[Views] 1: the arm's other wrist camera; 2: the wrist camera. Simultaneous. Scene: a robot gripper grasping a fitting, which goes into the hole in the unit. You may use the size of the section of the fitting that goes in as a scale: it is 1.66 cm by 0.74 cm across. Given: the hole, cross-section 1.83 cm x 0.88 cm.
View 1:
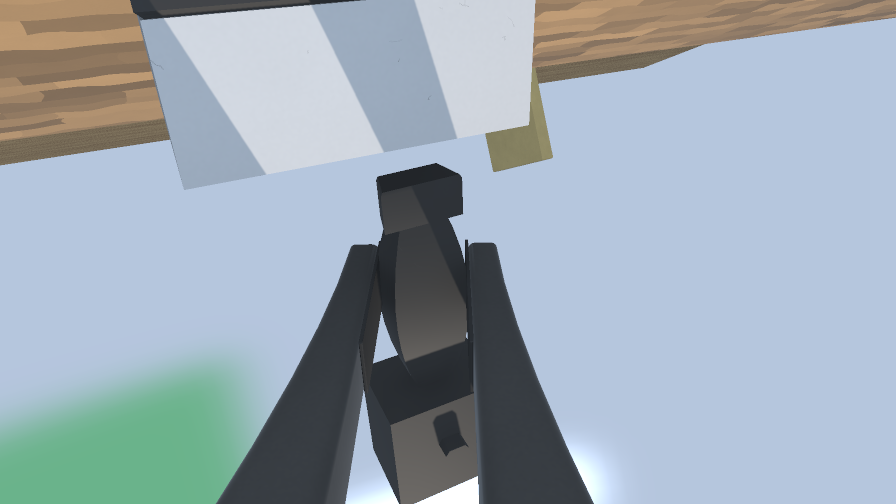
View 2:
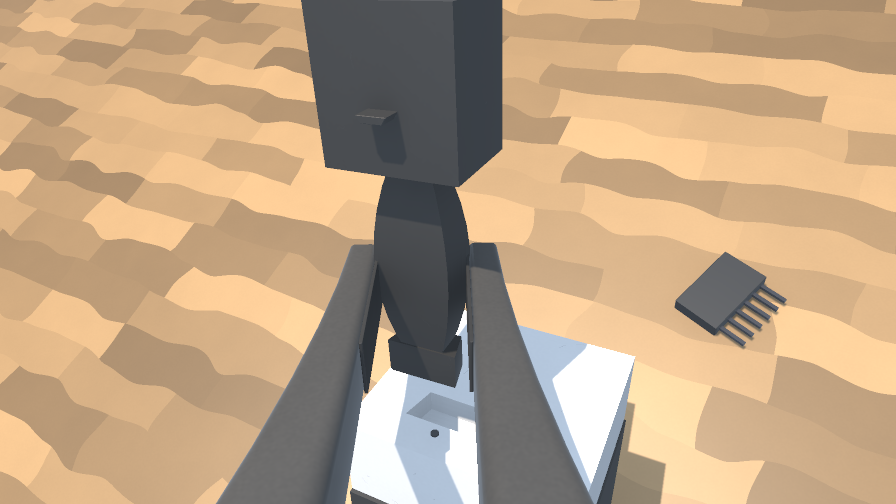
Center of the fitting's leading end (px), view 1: [414, 176]
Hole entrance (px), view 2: [448, 412]
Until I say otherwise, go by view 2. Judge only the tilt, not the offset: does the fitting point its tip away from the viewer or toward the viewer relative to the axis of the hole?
Toward
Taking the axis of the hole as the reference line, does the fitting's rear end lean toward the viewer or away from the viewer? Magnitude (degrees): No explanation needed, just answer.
Away, 2°
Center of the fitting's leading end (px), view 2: [430, 369]
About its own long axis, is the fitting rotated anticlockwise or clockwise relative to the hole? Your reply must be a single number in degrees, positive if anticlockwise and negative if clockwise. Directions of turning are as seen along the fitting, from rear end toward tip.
1
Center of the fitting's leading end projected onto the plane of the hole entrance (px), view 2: [431, 406]
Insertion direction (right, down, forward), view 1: [-0.02, -0.86, -0.51]
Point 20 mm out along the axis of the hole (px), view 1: [395, 221]
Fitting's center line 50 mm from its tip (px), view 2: [416, 164]
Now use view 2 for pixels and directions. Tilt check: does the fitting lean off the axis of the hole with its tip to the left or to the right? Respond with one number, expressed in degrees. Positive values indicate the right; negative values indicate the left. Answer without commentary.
1
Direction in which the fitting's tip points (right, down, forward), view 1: [-0.04, -0.85, -0.53]
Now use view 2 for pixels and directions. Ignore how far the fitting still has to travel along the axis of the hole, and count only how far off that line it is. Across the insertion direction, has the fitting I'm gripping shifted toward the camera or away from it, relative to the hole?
It has shifted away from the camera.
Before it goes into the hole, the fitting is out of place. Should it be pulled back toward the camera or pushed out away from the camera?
Pulled back
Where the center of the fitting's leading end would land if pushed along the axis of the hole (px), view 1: [411, 117]
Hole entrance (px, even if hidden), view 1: [388, 121]
